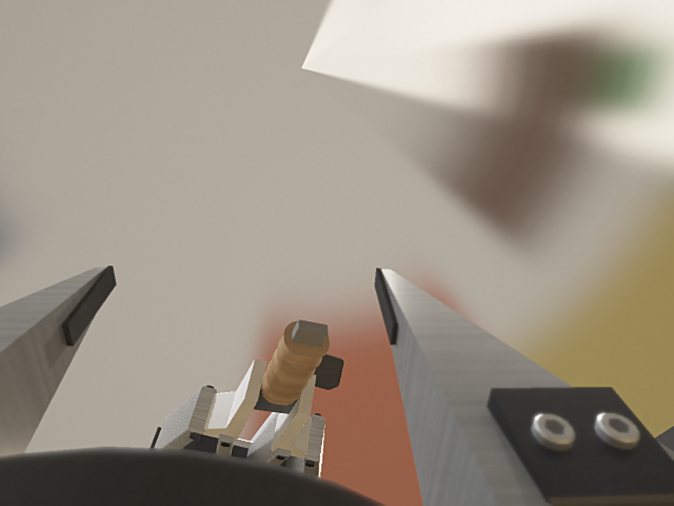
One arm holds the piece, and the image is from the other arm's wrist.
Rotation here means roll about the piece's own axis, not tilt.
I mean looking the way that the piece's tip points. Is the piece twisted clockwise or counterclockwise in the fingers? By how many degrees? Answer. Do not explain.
Clockwise, 7°
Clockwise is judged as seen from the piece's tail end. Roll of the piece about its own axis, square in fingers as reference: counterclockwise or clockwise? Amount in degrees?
Clockwise, 7°
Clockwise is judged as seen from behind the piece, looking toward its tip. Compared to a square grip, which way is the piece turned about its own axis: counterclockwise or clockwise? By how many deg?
Clockwise, 7°
